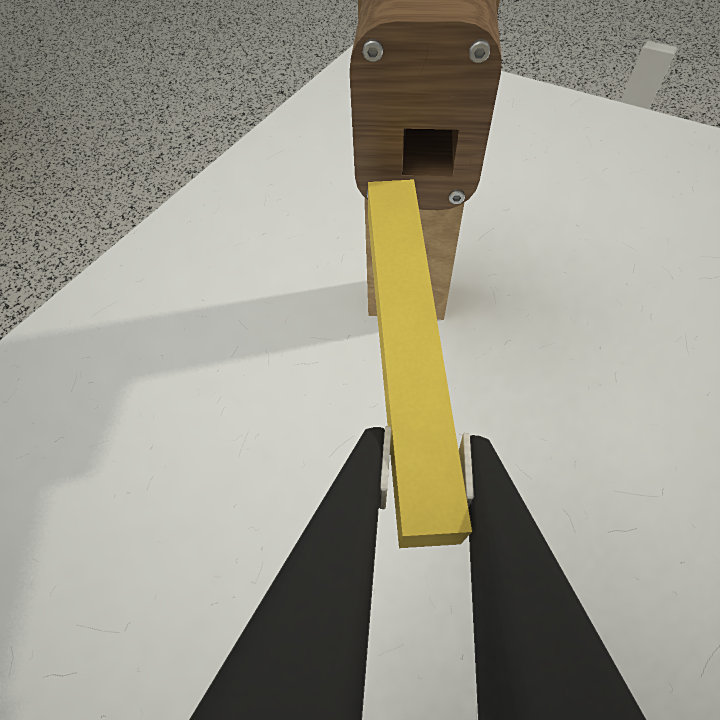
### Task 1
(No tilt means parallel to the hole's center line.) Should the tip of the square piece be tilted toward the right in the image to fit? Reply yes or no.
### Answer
yes
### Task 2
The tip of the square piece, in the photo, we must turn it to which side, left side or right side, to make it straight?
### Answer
right
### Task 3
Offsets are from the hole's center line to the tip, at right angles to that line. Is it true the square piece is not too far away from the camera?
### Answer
No
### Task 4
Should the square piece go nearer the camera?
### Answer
Yes
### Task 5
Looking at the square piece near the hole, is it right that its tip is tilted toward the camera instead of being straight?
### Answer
Yes
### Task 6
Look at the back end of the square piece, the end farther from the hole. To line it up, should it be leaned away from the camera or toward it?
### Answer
Toward it
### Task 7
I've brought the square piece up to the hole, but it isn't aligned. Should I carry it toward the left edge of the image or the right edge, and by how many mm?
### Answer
The right edge, 9.4 mm
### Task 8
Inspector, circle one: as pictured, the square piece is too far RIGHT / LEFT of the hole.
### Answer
Left
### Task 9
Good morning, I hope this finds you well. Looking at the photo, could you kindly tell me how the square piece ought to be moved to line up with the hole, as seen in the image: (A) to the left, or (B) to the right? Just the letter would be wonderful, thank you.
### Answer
B
